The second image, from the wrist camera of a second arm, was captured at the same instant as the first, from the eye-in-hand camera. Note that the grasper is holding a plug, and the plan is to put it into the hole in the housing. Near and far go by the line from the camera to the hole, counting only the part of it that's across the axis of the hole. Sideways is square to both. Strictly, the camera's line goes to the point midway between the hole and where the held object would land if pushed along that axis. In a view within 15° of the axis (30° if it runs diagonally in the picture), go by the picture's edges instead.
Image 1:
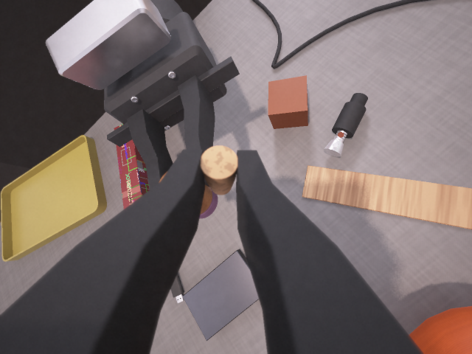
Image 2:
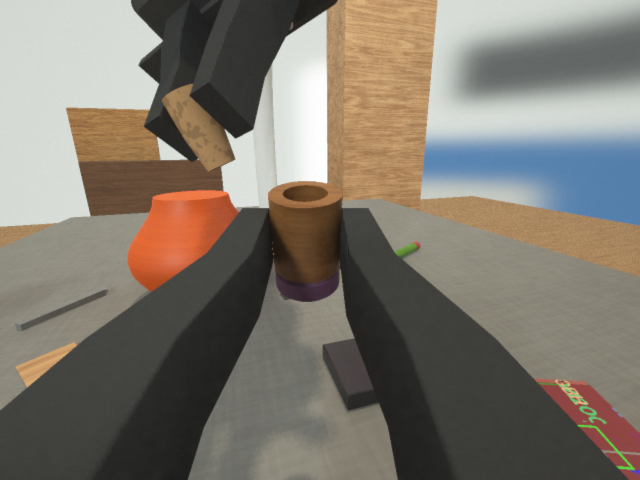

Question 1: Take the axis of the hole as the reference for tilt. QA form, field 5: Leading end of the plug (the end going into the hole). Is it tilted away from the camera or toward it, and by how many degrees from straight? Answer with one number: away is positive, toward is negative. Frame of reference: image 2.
-15°
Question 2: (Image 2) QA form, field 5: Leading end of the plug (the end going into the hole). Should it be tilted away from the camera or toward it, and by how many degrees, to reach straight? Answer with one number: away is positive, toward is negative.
15°
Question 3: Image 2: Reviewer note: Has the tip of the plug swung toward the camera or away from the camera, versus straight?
The tip has swung 15° toward the camera.
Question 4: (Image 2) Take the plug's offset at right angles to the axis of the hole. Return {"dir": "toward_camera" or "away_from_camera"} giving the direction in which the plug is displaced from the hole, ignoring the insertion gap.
{"dir": "away_from_camera"}
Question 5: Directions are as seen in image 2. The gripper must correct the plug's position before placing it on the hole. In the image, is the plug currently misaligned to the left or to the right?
To the left
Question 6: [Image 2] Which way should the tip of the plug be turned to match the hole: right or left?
Left
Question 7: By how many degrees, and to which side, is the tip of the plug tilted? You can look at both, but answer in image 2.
21° to the right
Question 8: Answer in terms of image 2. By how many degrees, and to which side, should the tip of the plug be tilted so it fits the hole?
21° to the left
